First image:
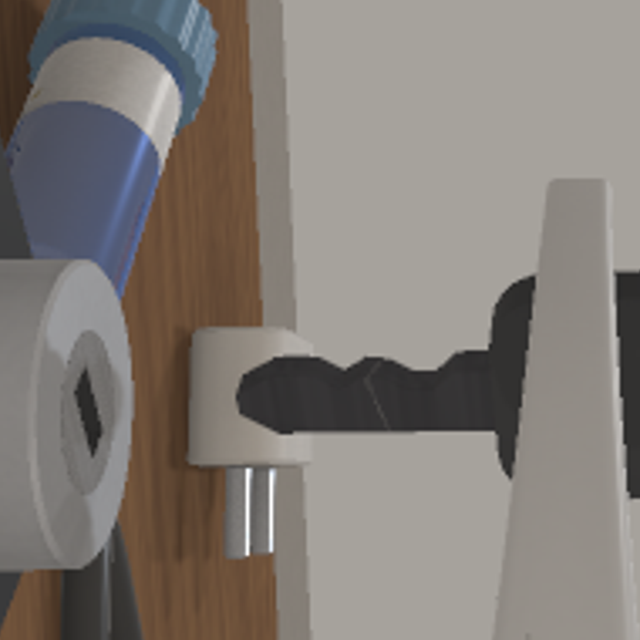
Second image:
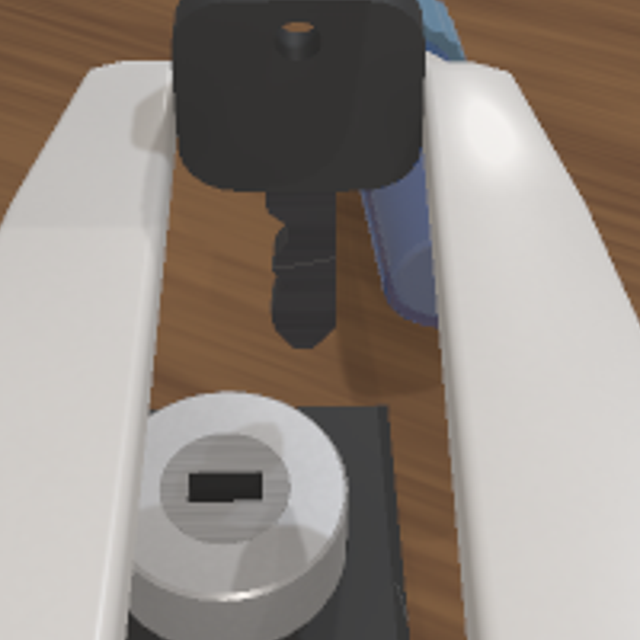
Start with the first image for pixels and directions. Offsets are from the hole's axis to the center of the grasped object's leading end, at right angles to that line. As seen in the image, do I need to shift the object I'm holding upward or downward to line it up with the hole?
downward
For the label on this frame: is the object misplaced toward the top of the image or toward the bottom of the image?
Top
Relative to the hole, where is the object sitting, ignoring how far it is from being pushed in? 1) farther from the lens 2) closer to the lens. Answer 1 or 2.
1
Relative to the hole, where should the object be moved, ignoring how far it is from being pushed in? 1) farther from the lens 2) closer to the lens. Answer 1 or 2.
2
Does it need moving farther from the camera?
No.
